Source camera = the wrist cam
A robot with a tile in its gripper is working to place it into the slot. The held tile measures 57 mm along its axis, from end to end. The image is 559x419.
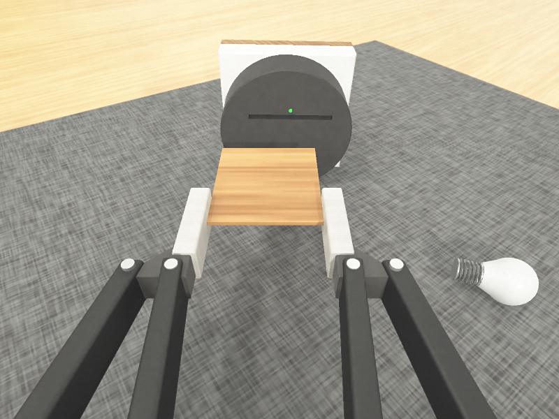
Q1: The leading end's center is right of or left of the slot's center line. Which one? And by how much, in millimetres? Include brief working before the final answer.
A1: Leading end at [268, 149], slot at [290, 117]
Gap along the axis ≈ 31.3 mm
Pushed straight in, it lands at [269, 121]
Its miss has a component of 20.7 px left
Scale that way ≈ 1.68 px/mm
Offset = 20.7 / 1.68 = 12.3 mm
So: 12.3 mm left

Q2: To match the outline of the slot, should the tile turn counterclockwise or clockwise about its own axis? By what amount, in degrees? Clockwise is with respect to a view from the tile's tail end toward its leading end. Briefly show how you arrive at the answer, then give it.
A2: Across its leading end, its midline runs from [222, 149] to [314, 149]
Matched to the slot, that would run from [222, 149] to [314, 150]
So it's rolled about 1° counterclockwise
So: 1° clockwise

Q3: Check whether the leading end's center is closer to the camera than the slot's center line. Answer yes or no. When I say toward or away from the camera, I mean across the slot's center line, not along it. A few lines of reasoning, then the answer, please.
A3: Leading end at [268, 149], slot at [290, 117]
Gap along the axis ≈ 31.3 mm
Pushed straight in, it lands at [269, 121]
Its miss has a component of 3.7 px farther from the camera
Scale that way ≈ 1.52 px/mm
Offset = 3.7 / 1.52 = 2.4 mm
So: no
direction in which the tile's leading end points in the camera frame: [0.00, -0.66, 0.75]
